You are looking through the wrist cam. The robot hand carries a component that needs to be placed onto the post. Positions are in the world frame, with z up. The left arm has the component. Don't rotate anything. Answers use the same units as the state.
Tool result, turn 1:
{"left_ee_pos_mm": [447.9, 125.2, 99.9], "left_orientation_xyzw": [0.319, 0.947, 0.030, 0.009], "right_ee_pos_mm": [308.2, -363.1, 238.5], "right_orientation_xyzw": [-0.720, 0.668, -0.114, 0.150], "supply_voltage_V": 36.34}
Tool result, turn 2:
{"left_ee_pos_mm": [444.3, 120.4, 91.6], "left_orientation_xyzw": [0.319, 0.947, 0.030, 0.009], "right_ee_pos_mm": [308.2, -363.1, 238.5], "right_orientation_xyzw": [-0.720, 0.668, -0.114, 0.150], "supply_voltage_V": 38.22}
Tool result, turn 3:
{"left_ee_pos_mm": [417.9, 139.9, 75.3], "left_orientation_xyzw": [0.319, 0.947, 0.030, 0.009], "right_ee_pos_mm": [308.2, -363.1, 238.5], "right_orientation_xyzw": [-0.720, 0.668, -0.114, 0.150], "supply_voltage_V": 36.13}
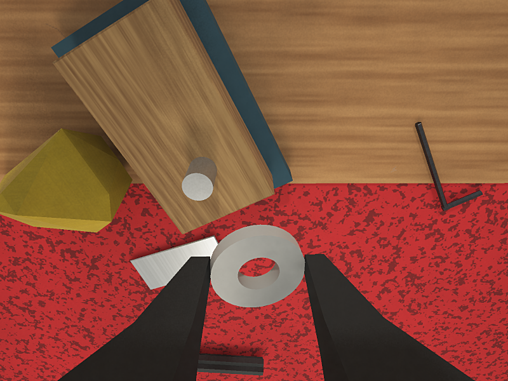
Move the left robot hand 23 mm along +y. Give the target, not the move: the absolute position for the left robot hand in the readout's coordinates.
[417.9, 162.9, 75.3]
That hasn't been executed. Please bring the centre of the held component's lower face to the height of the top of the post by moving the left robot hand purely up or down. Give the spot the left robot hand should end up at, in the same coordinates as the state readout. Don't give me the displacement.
[417.9, 139.9, 50.7]
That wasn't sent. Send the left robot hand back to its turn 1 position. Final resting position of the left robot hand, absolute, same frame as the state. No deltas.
[447.9, 125.2, 99.9]
